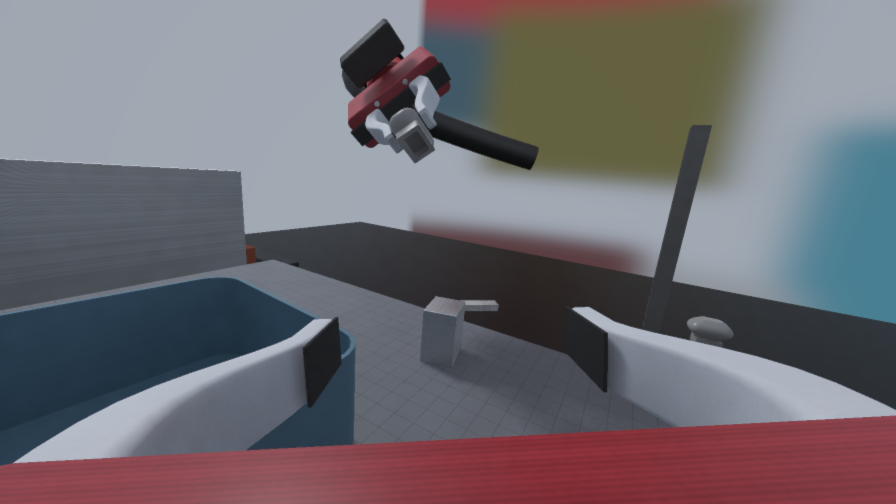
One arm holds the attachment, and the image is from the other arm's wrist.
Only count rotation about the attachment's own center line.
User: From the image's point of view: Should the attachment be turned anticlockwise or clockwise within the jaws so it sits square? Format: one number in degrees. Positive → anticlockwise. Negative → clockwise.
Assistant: 0.7
